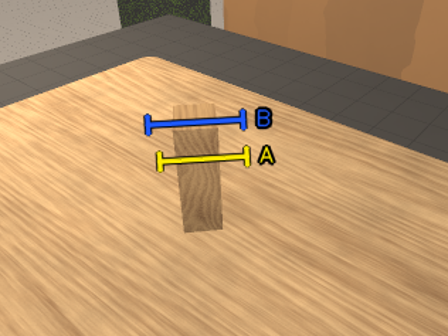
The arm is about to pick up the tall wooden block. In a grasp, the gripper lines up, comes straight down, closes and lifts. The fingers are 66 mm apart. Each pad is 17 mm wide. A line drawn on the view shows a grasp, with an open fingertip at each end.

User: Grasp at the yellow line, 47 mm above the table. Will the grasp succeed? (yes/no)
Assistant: yes
